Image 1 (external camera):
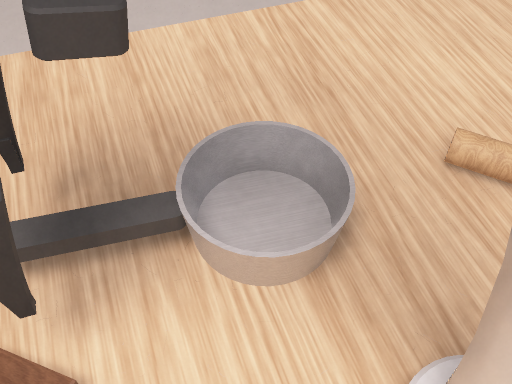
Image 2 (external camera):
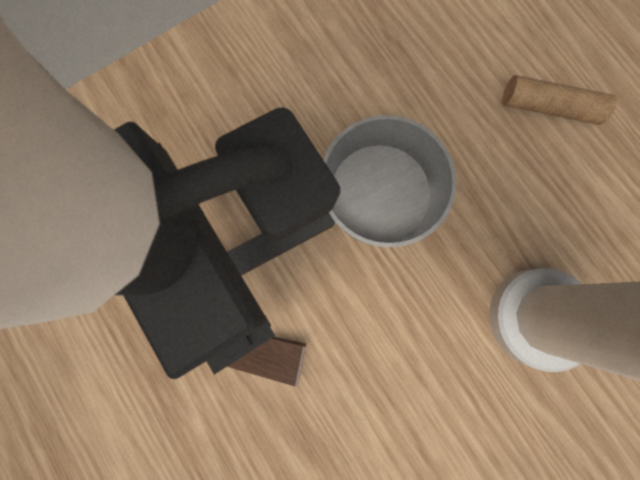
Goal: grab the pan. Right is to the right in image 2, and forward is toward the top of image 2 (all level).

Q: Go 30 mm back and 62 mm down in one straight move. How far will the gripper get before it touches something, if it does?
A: About 34 mm
